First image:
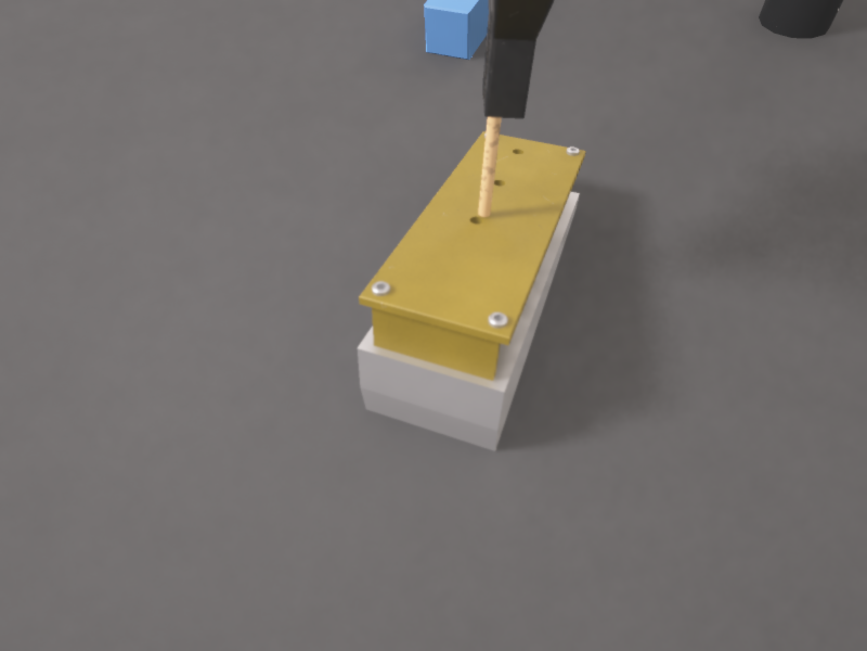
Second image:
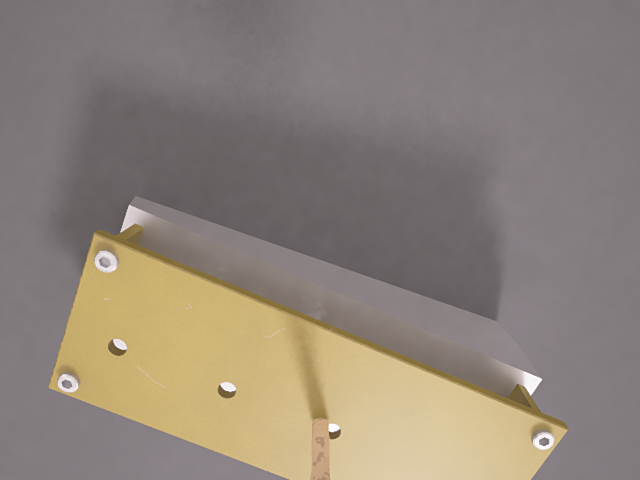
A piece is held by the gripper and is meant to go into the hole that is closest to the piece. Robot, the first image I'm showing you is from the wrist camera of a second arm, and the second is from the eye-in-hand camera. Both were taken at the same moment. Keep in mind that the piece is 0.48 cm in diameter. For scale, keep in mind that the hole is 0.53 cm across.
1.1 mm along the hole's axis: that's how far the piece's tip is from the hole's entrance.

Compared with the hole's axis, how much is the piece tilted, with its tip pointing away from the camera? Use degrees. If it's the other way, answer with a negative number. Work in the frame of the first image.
2.3
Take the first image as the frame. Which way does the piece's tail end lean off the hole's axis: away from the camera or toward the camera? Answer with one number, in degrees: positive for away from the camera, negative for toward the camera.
-2.3
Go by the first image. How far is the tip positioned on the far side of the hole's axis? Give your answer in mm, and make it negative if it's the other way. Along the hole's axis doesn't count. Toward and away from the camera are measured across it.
4
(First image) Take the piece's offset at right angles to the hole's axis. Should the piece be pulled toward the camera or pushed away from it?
pulled
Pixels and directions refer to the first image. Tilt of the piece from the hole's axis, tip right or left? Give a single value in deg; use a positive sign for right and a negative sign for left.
0.0
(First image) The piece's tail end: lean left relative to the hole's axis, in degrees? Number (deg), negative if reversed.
0.0
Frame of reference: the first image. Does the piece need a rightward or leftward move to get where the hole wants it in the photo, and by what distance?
Leftward, 3 mm
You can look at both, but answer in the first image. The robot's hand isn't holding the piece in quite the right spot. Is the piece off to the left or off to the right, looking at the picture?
It's off to the right.
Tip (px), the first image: (484, 213)
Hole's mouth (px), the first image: (476, 220)
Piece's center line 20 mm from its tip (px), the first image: (489, 167)
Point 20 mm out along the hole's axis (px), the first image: (481, 173)
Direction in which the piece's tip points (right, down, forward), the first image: [-0.03, 0.71, 0.70]
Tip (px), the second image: (320, 424)
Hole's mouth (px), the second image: (331, 431)
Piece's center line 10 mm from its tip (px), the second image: (320, 450)
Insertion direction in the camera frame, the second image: [0.04, -0.31, 0.95]
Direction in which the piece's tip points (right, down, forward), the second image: [0.00, -0.31, 0.95]
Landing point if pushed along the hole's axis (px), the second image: (320, 422)
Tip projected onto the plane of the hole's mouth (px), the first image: (484, 215)
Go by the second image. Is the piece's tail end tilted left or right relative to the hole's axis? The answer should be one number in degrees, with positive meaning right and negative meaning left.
2.3
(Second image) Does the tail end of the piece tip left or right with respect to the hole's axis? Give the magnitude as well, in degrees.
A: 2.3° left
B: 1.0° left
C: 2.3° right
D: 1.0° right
C
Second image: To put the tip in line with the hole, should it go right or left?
Right
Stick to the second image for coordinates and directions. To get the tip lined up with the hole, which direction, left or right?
Right
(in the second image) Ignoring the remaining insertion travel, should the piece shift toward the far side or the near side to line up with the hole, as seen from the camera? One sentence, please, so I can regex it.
It should shift toward the far side.
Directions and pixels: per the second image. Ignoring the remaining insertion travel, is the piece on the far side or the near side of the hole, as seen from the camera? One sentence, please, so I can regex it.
It is on the near side.
